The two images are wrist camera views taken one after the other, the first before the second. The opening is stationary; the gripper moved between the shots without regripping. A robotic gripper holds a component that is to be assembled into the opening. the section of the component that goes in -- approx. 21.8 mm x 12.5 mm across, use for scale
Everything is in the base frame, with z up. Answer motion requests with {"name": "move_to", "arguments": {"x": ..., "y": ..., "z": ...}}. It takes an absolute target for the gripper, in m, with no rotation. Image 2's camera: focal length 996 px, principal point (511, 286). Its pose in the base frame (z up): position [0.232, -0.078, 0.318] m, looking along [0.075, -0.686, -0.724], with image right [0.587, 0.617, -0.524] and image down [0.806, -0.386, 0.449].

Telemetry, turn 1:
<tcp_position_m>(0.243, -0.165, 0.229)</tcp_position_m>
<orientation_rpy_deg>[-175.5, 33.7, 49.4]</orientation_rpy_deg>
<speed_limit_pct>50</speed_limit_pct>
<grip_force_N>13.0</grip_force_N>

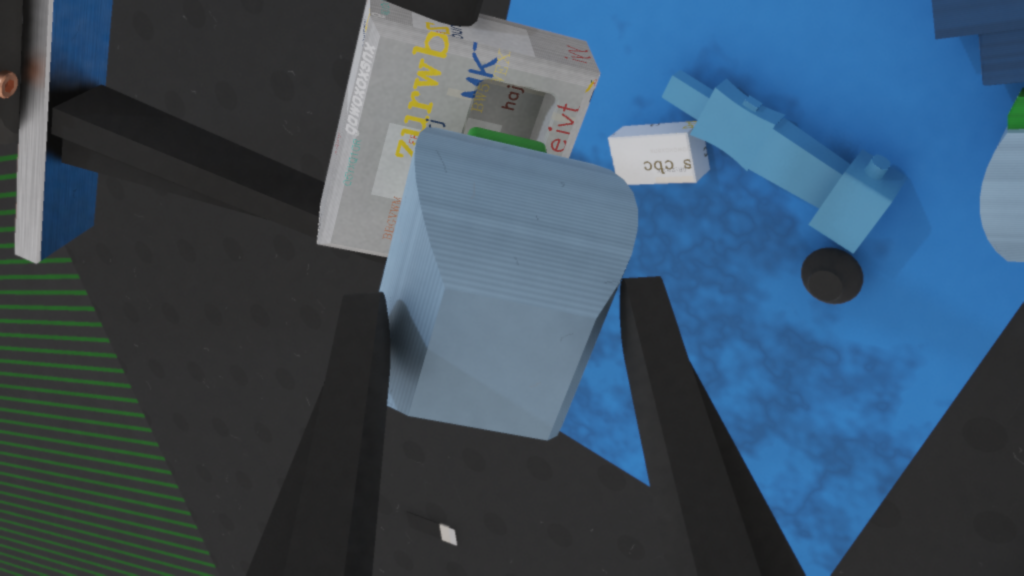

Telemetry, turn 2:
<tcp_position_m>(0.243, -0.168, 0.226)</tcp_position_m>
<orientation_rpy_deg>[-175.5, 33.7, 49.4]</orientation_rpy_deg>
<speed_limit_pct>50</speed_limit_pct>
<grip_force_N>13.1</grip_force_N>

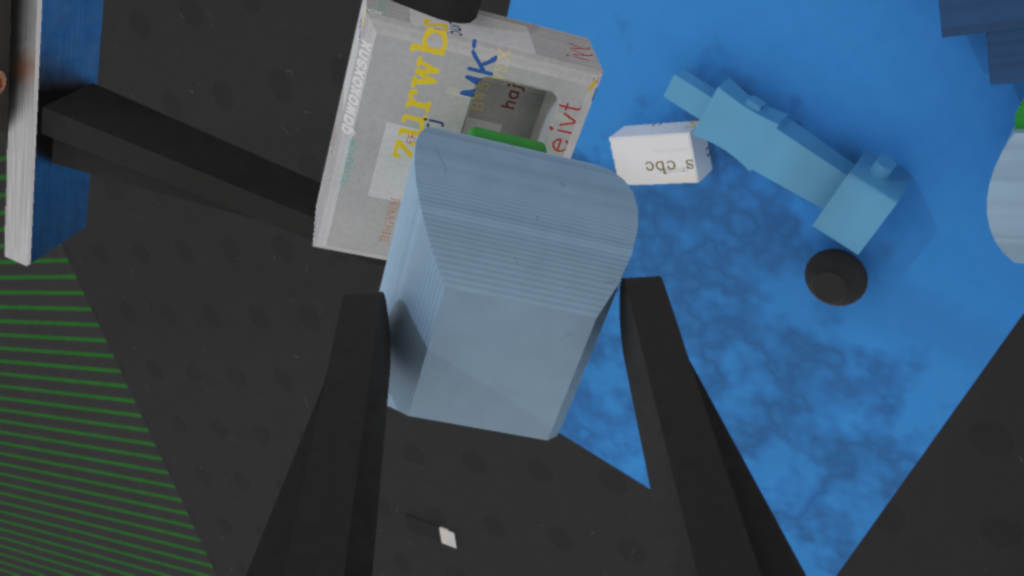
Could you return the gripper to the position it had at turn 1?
{"name": "move_to", "arguments": {"x": 0.243, "y": -0.165, "z": 0.229}}
